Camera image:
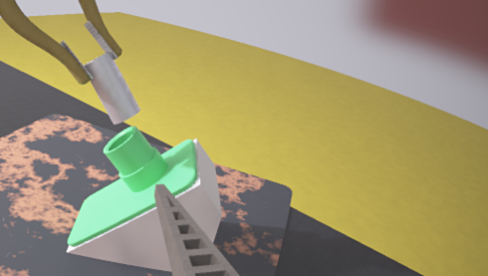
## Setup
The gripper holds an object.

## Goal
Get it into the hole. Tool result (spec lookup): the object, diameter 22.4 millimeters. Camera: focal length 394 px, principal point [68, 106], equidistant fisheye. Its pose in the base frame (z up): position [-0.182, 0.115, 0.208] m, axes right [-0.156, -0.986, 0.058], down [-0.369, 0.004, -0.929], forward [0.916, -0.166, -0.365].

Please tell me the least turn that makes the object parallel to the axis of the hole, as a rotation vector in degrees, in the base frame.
[-9, -1, 4]
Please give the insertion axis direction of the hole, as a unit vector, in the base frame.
[-0.28, -0.63, -0.73]
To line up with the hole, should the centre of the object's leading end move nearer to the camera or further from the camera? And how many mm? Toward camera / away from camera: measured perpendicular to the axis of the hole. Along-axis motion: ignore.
Unclear from this view: probably between 1.0 mm nearer and 11.0 mm further. I'd look again from closer, or from another side.
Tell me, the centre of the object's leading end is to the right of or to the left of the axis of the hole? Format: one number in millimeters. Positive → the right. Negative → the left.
14.3
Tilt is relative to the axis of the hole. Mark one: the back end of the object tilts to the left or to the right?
right
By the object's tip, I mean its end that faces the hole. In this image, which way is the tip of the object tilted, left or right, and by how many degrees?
Left, 9 degrees
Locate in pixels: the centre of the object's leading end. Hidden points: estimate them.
[127, 116]
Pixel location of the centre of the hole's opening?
[120, 139]
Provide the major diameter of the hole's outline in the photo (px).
33 px
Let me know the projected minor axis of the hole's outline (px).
9 px
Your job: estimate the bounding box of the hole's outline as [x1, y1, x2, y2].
[107, 128, 133, 150]
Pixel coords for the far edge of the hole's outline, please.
[117, 135]
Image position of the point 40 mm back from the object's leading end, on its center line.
[100, 68]
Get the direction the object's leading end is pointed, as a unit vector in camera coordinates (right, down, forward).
[0.49, 0.87, 0.08]
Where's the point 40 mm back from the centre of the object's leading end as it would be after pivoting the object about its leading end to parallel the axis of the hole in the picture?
[93, 73]
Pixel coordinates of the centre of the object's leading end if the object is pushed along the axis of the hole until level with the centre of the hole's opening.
[135, 128]
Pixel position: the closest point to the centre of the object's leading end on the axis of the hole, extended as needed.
[111, 127]
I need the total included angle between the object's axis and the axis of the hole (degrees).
10 degrees
